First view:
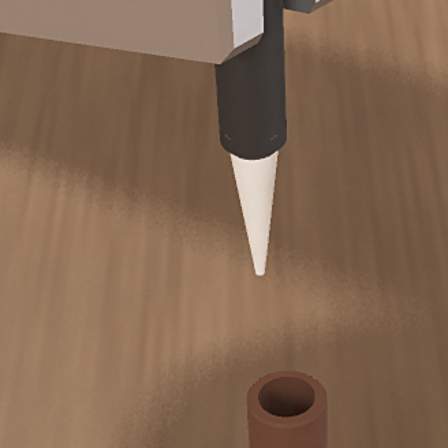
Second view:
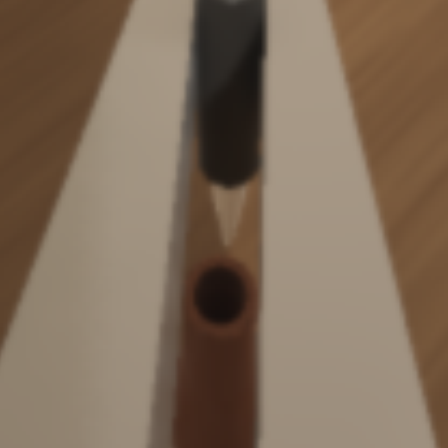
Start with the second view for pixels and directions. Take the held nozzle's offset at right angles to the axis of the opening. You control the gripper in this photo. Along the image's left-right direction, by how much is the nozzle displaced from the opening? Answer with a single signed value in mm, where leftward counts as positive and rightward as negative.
-1.0 mm
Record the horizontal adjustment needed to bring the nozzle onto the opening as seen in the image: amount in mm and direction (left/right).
1.0 mm left
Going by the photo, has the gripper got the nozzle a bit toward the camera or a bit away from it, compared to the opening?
A bit toward the camera, 2.7 mm.
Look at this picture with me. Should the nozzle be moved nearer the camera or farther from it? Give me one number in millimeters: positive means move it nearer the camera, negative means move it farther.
-2.7 mm
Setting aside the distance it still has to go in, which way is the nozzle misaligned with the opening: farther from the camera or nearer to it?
Nearer
